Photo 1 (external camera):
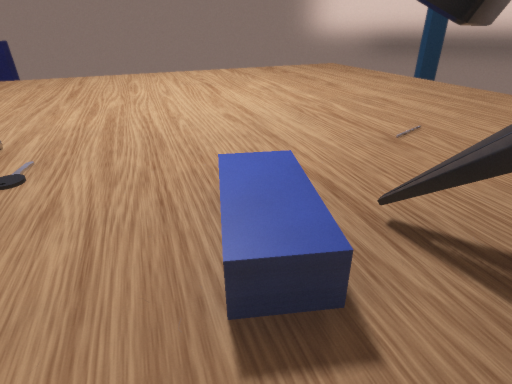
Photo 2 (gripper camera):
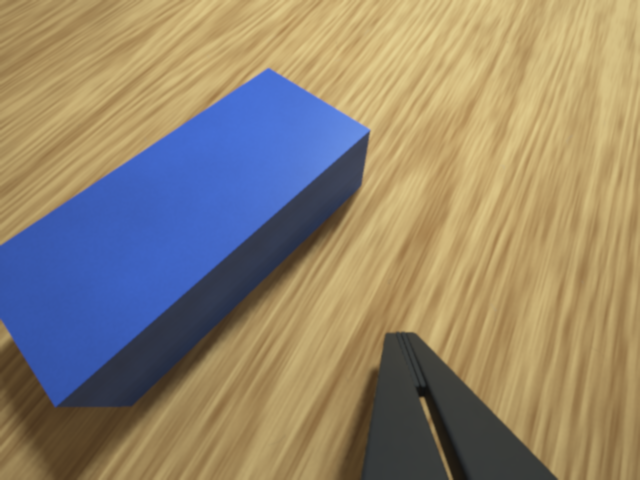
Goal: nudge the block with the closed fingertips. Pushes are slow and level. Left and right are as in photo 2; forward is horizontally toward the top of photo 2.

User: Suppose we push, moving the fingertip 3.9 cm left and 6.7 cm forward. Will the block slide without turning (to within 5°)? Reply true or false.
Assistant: false

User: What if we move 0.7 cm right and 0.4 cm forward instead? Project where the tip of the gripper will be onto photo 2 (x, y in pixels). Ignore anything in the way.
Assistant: (419, 324)

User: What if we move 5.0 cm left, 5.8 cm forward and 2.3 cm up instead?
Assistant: (243, 145)
